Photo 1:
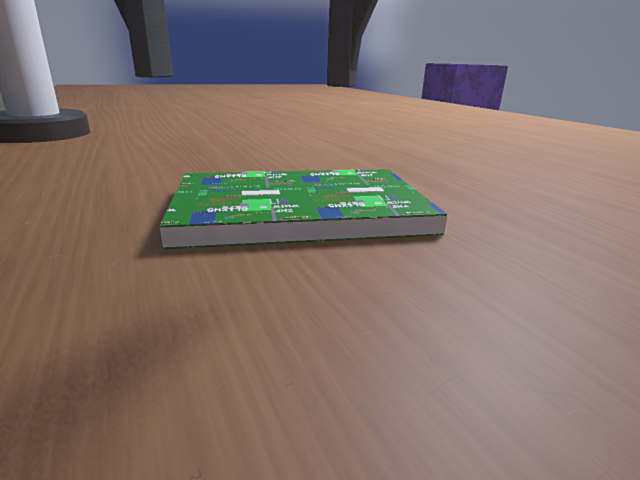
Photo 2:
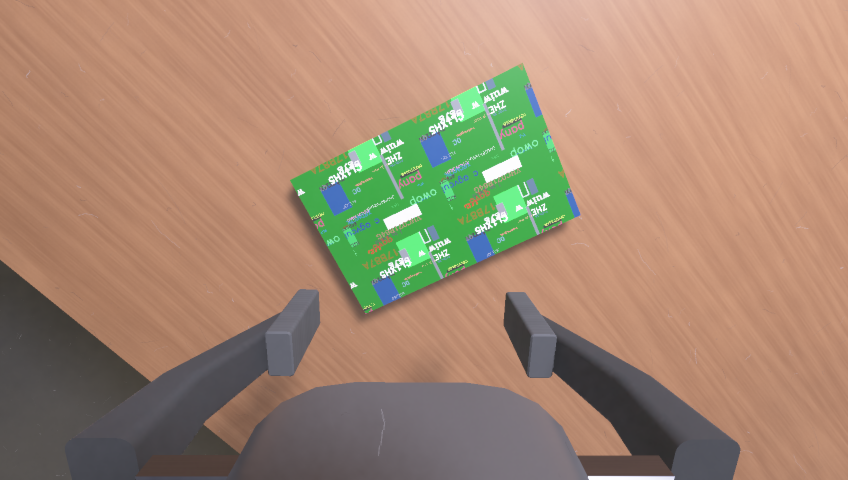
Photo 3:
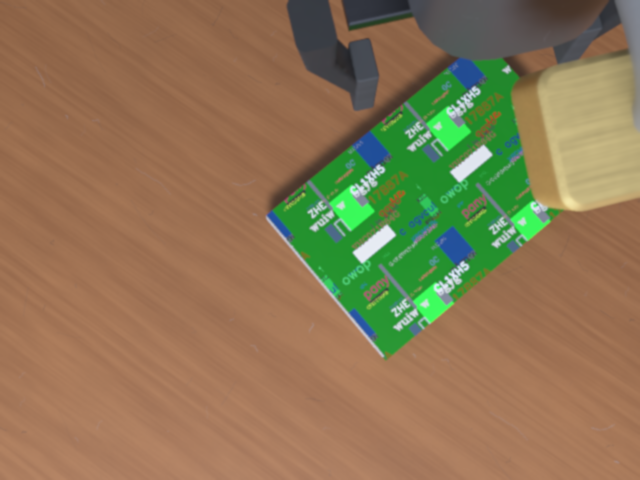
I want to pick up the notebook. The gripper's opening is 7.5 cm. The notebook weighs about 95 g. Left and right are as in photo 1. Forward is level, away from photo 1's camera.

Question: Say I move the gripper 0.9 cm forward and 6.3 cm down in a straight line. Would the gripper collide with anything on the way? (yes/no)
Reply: yes
